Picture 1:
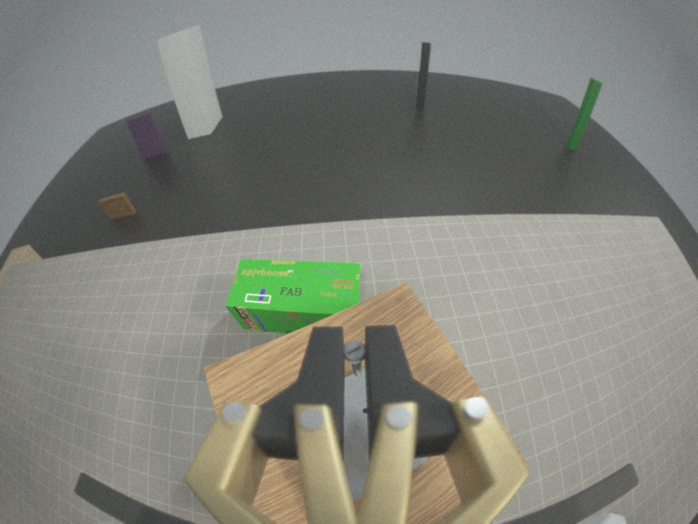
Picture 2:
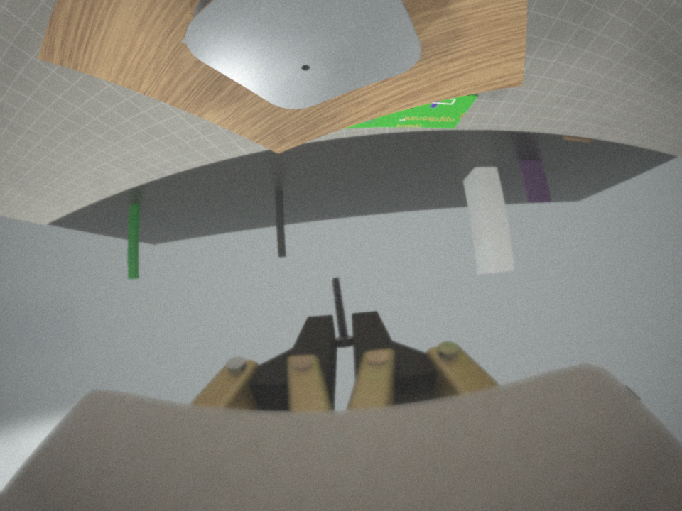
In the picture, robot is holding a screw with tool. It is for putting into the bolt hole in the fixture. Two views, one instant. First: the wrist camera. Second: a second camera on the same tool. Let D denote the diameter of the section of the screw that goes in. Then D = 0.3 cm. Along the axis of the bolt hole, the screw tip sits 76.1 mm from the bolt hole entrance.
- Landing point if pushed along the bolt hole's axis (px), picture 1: (357, 405)
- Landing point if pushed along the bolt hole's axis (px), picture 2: (318, 71)
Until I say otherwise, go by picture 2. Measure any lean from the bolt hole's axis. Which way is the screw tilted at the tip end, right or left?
Left
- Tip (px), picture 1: (358, 372)
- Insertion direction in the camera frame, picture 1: [0.02, 0.60, 0.80]
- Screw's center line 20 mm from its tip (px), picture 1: (354, 351)
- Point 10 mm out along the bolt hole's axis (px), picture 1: (366, 408)
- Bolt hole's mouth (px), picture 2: (305, 67)
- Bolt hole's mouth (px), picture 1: (365, 410)
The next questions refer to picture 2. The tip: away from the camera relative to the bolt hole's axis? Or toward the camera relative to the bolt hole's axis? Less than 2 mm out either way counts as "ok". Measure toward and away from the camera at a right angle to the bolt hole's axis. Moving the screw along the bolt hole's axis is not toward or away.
Away
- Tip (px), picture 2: (335, 277)
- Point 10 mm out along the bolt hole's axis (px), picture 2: (306, 86)
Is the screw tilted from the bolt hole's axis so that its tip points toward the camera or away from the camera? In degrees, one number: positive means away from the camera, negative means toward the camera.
-0.5
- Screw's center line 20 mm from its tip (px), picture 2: (344, 343)
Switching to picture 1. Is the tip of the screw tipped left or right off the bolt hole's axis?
Right
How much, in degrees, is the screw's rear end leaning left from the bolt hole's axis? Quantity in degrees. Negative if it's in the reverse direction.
3.0
